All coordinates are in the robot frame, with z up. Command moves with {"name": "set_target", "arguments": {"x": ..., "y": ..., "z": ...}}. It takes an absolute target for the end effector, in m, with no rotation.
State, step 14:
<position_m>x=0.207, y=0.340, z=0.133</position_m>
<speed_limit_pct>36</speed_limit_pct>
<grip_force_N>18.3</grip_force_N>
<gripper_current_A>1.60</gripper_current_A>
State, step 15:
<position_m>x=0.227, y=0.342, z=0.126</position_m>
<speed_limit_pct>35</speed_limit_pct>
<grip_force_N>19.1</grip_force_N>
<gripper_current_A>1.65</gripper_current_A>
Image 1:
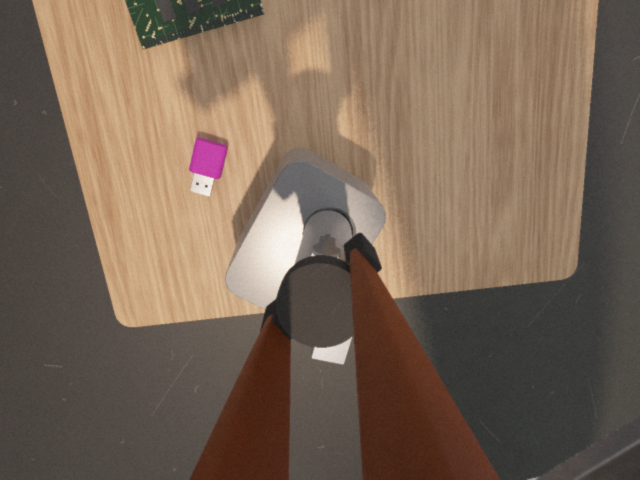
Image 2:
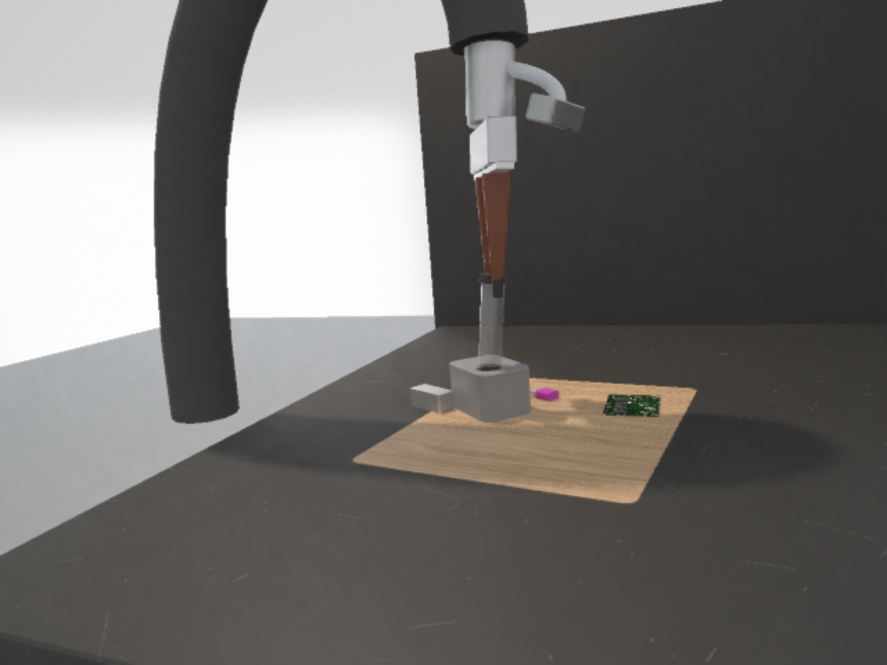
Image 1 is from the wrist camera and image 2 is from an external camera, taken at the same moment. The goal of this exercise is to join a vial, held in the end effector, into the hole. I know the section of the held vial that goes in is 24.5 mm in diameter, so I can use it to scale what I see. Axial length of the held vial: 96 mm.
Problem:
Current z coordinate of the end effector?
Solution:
0.126 m
